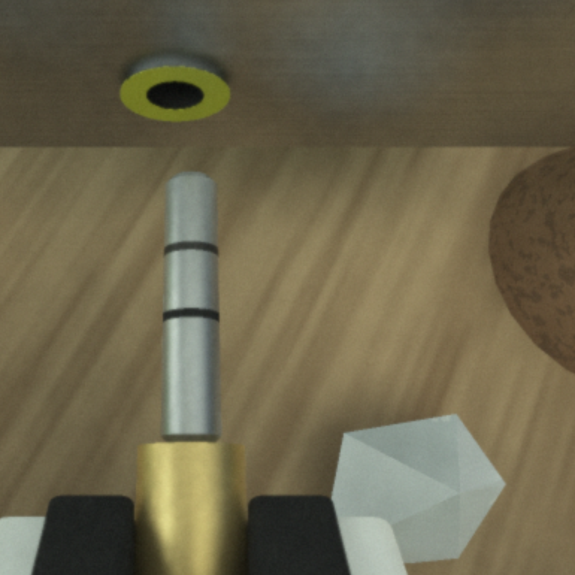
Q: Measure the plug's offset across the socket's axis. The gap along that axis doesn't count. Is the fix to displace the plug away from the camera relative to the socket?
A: No
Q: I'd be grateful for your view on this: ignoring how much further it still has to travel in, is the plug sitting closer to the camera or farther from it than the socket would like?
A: farther
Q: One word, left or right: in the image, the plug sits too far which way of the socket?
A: right
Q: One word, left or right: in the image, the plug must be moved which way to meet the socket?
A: left
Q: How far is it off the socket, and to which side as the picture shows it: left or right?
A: 1.9 mm to the right
